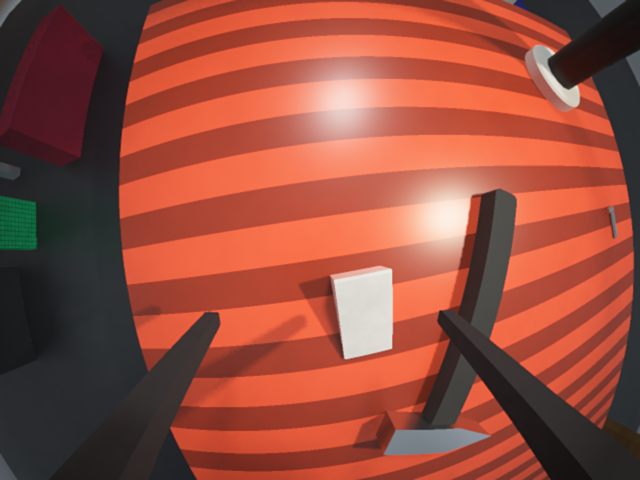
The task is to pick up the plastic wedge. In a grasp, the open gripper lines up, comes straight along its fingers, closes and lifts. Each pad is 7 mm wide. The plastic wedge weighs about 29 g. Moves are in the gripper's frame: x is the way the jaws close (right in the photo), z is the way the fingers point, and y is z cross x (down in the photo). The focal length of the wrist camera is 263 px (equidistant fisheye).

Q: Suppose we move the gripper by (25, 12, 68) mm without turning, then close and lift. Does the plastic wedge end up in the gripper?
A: Yes.

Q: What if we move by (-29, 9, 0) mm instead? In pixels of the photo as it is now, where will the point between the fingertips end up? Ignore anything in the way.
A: (260, 339)

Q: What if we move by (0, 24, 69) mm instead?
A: (322, 299)

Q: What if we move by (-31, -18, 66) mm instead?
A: (273, 236)

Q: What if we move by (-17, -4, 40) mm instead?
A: (293, 275)
